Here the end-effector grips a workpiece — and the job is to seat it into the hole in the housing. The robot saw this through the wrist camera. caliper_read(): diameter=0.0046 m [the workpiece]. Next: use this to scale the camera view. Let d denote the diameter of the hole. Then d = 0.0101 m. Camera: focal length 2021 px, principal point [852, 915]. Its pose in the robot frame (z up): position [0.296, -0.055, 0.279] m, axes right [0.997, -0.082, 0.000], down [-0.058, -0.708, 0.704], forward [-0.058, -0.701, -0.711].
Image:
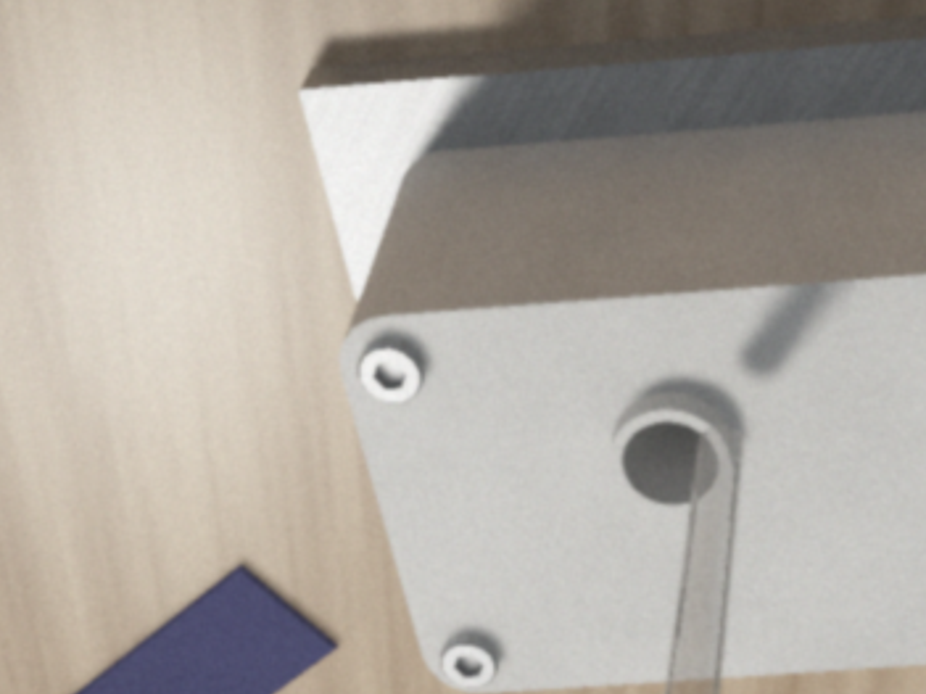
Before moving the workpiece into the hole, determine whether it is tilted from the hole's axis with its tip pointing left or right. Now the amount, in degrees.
1° right
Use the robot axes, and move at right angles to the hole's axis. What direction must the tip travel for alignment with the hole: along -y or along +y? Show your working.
Move right ≈ -5.0 mm, along [0.97, -0.22, 0.00]
Move farther from the camera ≈ 6.3 mm, along [-0.22, -0.97, 0.00]
y: -5.0 × -0.22 + 6.3 × -0.97 = -5.0 mm
Final answer: -y
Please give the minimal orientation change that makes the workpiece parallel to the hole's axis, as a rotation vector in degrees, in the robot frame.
[6, -1, 0]
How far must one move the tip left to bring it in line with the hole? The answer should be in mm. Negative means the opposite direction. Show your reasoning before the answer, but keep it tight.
Tip at [721, 445], hole at [670, 464]
Gap along the axis ≈ 5.4 mm
Pushed straight in, it lands at [723, 416]
Its miss has a component of 48.5 px right
Scale that way ≈ 9.74 px/mm
Offset = 48.5 / 9.74 = 5.0 mm
Final answer: 5.0
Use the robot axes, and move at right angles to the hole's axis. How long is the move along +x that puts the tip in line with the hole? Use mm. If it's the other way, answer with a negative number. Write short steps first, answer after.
Move right ≈ -5.0 mm, along [0.97, -0.22, 0.00]
Move farther from the camera ≈ 6.3 mm, along [-0.22, -0.97, 0.00]
x: -5.0 × 0.97 + 6.3 × -0.22 = -6.2 mm
Final answer: -6.2
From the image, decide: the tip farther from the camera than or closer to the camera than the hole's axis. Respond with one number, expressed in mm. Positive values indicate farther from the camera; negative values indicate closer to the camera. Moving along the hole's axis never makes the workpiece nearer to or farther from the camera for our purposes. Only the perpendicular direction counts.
-6.3
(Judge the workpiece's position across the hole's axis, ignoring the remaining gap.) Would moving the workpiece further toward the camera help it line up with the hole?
No
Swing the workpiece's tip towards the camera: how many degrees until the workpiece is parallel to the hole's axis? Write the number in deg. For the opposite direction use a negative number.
6
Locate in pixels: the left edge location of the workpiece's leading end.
[698, 442]
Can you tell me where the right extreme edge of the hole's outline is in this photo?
[718, 470]
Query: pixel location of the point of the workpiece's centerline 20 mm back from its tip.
[710, 539]
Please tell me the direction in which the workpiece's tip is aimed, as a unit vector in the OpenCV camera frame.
[0.00, -0.62, 0.79]
